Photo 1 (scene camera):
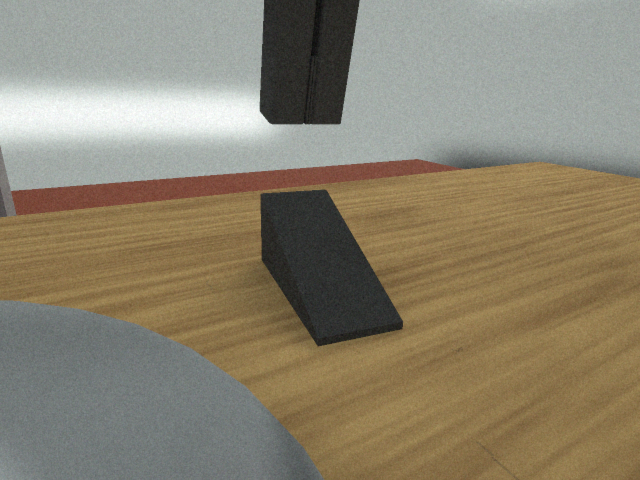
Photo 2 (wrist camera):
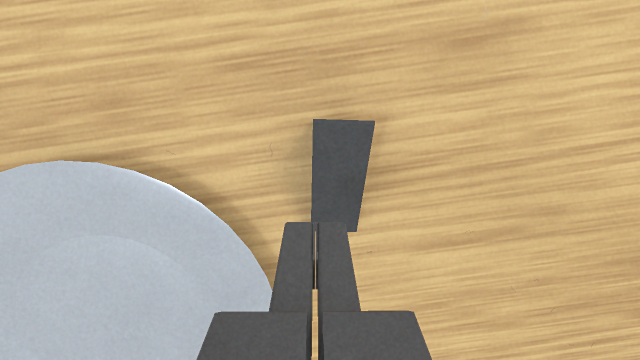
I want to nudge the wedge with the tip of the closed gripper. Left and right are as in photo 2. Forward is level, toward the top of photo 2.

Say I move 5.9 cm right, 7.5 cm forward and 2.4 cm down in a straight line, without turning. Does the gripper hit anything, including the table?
No
